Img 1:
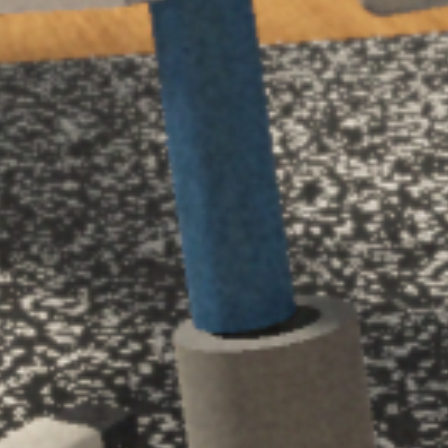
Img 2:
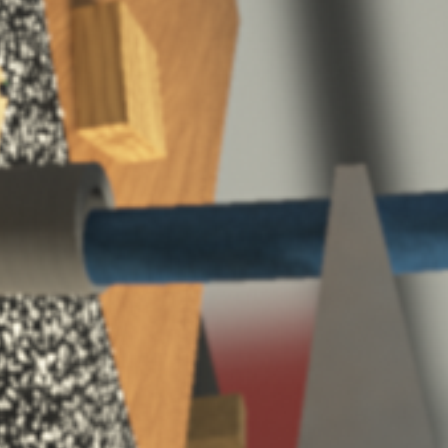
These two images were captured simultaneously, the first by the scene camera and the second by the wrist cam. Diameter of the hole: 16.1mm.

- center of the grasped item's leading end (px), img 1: [244, 316]
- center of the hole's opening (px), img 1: [264, 322]
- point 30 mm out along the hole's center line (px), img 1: [234, 109]
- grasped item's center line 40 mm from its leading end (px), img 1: [205, 35]
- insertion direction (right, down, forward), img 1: [0.14, 0.99, 0.02]
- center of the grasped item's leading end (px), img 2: [95, 247]
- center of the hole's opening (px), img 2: [98, 227]
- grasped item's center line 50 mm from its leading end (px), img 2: [358, 235]
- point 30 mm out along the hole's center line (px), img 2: [249, 221]
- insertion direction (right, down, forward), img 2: [-1.00, 0.06, 0.04]
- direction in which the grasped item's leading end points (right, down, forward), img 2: [-1.00, 0.06, 0.04]
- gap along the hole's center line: 0.1 mm
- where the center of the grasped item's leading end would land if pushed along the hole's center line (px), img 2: [94, 247]
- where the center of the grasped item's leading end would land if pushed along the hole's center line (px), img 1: [244, 317]

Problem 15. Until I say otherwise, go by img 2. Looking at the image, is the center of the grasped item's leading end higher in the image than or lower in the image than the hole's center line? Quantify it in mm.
lower, 3.7 mm

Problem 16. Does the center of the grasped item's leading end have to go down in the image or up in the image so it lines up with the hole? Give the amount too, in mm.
up, 3.7 mm

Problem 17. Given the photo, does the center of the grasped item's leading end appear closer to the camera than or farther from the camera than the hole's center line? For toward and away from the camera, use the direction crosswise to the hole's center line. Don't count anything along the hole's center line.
closer

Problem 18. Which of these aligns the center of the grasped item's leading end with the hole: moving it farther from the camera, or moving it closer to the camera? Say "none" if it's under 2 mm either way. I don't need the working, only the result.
farther

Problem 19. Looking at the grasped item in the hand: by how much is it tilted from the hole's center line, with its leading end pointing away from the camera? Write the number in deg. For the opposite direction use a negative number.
0
